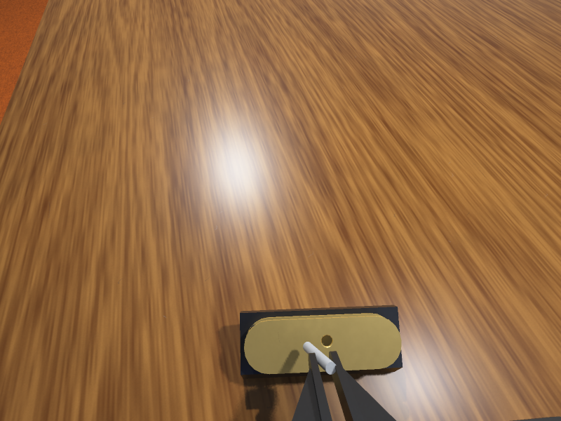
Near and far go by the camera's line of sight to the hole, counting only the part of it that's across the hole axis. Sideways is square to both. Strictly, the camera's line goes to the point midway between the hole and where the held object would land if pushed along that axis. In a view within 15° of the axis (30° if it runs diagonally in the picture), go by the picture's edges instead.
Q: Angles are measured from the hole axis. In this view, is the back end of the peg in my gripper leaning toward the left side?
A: No
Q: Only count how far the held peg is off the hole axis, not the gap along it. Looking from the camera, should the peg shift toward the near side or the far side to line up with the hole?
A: Far side
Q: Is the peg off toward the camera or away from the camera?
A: toward the camera
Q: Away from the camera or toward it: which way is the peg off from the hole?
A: toward
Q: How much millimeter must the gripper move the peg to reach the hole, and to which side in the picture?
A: 9.8 mm to the right
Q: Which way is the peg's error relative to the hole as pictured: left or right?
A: Left
